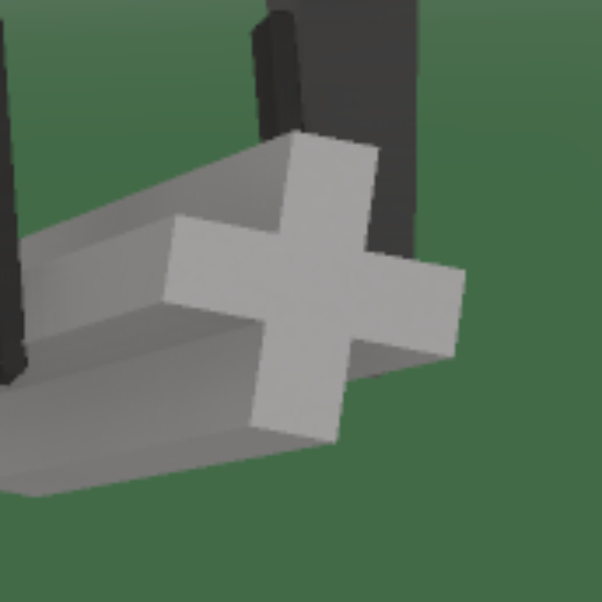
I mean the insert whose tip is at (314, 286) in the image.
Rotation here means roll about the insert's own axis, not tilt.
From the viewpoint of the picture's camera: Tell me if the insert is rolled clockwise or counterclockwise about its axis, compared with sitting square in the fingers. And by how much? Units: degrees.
12° clockwise

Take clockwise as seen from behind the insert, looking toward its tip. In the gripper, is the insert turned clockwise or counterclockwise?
counterclockwise

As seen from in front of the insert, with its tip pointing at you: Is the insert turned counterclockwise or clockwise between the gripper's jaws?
clockwise
